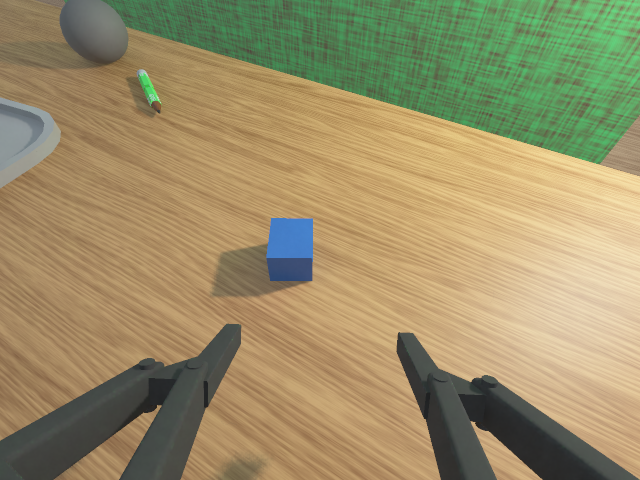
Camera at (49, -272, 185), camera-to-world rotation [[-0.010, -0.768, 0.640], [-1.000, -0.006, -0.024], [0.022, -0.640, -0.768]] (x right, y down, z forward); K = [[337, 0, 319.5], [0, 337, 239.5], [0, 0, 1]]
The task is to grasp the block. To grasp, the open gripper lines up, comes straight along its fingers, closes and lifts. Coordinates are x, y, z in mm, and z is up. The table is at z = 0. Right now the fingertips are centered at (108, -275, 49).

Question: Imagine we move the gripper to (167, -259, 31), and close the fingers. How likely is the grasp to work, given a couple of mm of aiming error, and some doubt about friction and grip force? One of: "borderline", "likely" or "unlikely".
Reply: unlikely
